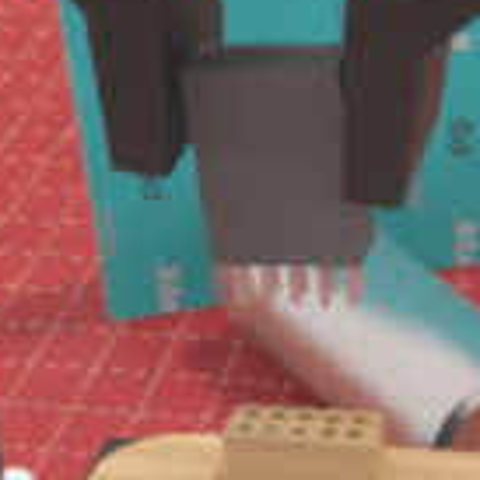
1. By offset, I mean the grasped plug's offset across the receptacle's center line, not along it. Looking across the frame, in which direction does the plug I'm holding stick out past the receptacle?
To the right.
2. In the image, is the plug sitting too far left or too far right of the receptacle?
Right
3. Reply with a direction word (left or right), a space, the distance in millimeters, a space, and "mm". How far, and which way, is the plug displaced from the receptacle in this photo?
right 1 mm
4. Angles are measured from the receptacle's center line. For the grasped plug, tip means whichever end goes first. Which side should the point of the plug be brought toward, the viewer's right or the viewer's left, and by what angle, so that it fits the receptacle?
The viewer's left, 4°
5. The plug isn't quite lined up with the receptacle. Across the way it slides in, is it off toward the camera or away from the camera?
away
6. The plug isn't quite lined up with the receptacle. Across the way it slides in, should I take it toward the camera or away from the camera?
toward
